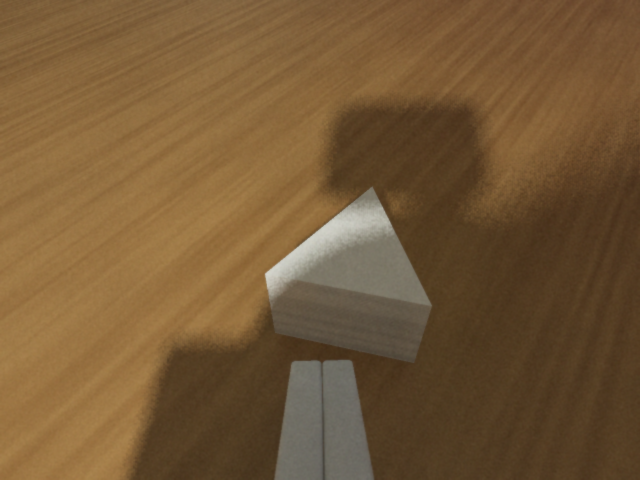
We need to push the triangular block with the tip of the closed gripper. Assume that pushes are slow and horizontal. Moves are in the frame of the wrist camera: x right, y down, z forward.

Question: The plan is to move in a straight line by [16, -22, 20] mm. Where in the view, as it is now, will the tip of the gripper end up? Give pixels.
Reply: [380, 301]

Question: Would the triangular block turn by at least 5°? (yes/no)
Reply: yes
